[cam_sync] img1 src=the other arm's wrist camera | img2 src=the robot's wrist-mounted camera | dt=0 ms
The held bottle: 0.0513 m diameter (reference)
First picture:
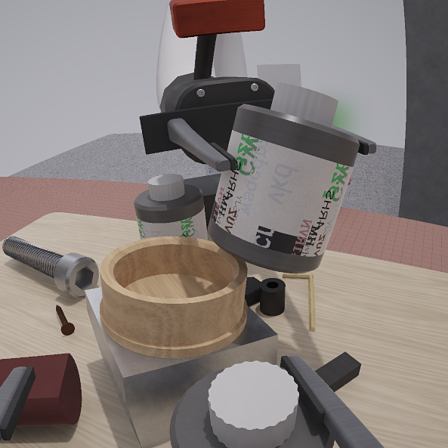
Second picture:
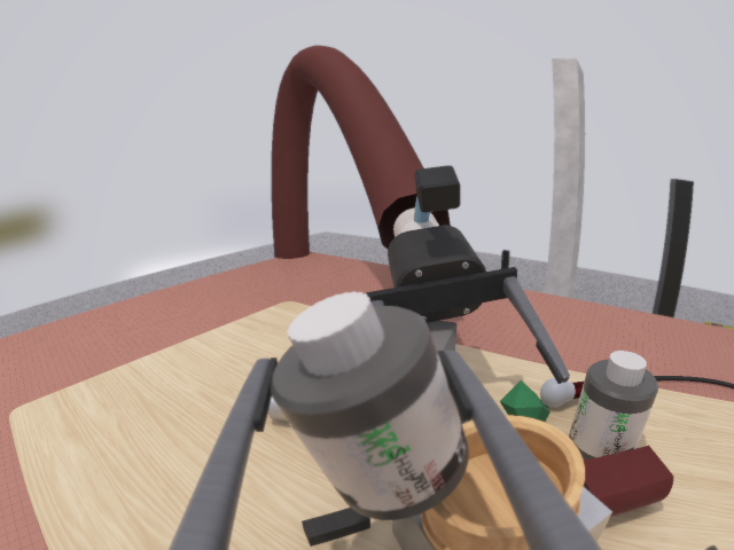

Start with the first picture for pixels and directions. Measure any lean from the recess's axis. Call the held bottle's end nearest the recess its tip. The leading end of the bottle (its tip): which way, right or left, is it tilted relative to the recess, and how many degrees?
Left, 11°
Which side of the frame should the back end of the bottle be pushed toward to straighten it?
Left
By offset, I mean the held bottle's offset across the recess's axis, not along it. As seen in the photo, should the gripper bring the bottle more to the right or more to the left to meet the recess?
It should bring it more to the left.
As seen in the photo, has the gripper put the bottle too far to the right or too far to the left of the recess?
It has put it too far to the right.
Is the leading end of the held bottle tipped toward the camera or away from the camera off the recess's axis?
Toward
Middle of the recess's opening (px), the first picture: (173, 264)
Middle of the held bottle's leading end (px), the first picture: (263, 248)
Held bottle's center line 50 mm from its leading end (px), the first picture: (296, 136)
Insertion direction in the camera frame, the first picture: [0.00, 0.87, 0.49]
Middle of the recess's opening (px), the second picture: (504, 468)
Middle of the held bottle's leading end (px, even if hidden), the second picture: (403, 465)
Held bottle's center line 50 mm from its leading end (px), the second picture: (352, 366)
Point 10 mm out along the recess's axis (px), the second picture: (505, 451)
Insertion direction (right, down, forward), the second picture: [0.16, 0.93, 0.32]
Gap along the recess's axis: 9 mm
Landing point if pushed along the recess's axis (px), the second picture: (405, 480)
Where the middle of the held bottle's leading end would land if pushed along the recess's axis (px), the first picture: (261, 266)
